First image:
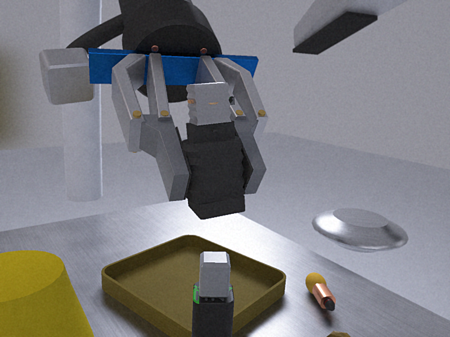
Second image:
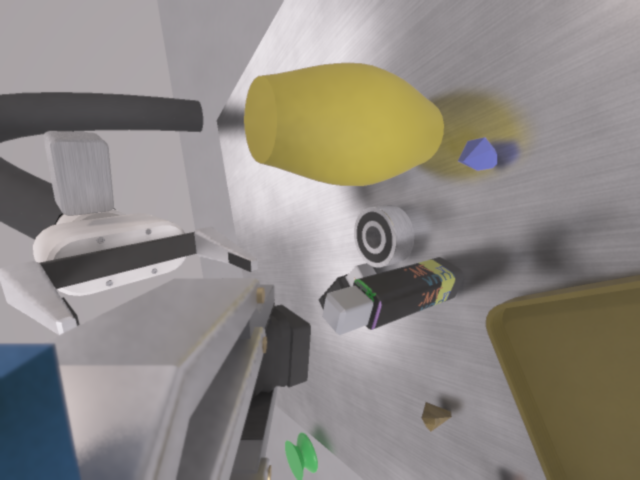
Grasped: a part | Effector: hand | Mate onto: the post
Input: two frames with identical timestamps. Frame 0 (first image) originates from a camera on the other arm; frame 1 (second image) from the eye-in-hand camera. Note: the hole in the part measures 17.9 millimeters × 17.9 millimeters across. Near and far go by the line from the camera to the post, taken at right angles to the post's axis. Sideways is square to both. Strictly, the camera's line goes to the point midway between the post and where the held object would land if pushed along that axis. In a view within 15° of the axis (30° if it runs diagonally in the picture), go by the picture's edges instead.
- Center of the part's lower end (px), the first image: (215, 208)
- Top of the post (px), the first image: (215, 256)
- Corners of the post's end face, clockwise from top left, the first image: (203, 251), (225, 251), (227, 262), (203, 262)
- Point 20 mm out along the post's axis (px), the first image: (216, 223)
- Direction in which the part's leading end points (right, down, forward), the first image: [0.06, 0.97, 0.25]
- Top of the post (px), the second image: (330, 314)
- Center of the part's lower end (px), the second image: (293, 340)
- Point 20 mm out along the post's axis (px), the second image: (296, 326)
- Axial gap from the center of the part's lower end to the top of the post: 25.9 mm
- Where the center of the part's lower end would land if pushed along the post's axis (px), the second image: (339, 324)
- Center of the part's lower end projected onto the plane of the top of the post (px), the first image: (213, 250)
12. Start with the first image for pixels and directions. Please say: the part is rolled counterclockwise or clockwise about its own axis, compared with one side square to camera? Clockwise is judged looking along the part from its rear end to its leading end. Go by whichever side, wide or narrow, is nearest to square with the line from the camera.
Counterclockwise
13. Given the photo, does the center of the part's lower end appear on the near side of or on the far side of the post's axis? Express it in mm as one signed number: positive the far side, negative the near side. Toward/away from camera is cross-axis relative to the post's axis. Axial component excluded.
7.8
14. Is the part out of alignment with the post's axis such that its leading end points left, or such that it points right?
Right
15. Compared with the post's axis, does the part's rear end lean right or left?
Left
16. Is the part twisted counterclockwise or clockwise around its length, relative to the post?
Counterclockwise
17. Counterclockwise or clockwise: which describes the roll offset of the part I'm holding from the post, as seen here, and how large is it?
Counterclockwise, 18°.
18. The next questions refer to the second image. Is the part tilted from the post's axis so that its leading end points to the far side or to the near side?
Far side
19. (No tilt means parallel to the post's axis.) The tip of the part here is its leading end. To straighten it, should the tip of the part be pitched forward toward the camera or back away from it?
The tip should be pitched forward toward the camera.
